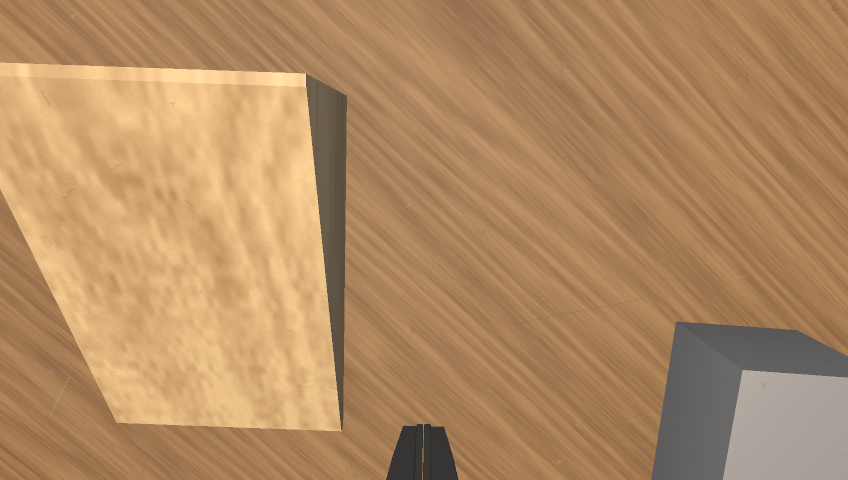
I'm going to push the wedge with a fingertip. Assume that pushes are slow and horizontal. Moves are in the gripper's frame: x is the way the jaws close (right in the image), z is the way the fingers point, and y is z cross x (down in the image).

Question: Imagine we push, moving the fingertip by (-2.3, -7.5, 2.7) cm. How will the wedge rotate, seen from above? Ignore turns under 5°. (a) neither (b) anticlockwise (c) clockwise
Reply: b

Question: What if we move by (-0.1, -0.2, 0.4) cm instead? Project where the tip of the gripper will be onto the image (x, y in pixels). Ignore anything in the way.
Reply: (419, 419)
